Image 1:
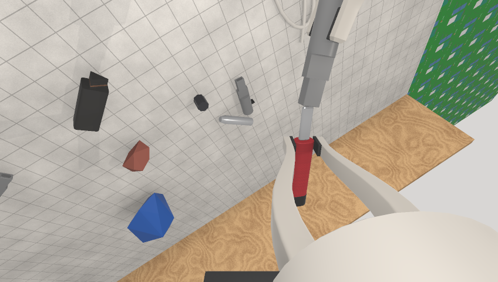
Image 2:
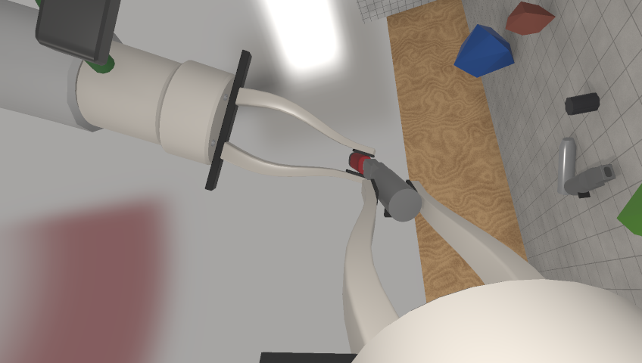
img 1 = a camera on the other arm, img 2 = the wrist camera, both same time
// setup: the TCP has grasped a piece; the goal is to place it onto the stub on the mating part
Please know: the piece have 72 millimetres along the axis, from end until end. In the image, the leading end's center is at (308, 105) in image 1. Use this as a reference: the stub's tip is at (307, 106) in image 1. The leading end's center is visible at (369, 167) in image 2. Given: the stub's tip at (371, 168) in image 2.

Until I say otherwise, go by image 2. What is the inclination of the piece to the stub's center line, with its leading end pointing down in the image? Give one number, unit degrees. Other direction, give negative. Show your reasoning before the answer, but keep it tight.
Leading end at (369, 167)
50 mm back along its center line: (391, 190)
If it were straight, that would be at (386, 175)
The difference has a component of 15.6 px down in the image
At about 1.71 px/mm, that's 15.6 / 1.71 = 9.1 mm
Its rear end leans asin(9.1 / 50) = 10° that way, so its leading end points up in the image
=> -10
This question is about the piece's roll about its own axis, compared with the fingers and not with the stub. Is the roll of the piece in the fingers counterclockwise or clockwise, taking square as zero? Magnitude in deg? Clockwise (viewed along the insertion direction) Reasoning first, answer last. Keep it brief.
Across its leading end, its midline runs from (368, 175) to (370, 158)
Square in the fingers, that would run from (368, 175) to (369, 158)
So it's rolled about 1° clockwise
=> 1° clockwise
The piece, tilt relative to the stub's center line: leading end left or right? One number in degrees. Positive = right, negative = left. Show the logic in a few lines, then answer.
Leading end at (369, 167)
50 mm back along its center line: (391, 190)
If it were straight, that would be at (386, 175)
The difference has a component of 6.0 px right
At about 1.71 px/mm, that's 6.0 / 1.71 = 3.5 mm
Its rear end leans asin(3.5 / 50) = 4° that way, so its leading end points left
=> -4
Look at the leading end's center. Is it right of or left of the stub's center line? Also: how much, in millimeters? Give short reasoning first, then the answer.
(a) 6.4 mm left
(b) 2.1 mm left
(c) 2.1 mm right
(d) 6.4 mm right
Leading end at (369, 167), stub at (371, 168)
Gap along the axis ≈ 1.5 mm
Pushed straight on, it lands at (368, 167)
Its miss has a component of 2.8 px left
Scale that way ≈ 1.34 px/mm
Offset = 2.8 / 1.34 = 2.1 mm
=> b
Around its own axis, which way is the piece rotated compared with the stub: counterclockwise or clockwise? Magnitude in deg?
4° counterclockwise
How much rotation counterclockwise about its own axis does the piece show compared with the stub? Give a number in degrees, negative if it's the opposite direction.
4
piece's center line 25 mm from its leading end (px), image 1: (317, 68)
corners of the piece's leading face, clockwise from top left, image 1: (297, 103), (313, 104), (319, 107), (303, 105)
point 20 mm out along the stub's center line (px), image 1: (311, 77)
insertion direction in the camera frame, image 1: [-0.01, 0.90, 0.45]
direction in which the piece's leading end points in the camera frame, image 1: [-0.16, 0.93, 0.33]
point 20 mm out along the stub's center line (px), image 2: (377, 171)
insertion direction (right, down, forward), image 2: [-0.04, -0.14, 0.99]
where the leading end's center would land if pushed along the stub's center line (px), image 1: (308, 107)
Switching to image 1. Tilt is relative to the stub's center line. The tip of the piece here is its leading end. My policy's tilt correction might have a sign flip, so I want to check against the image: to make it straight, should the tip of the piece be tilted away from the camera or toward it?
The tip should be tilted away from the camera.
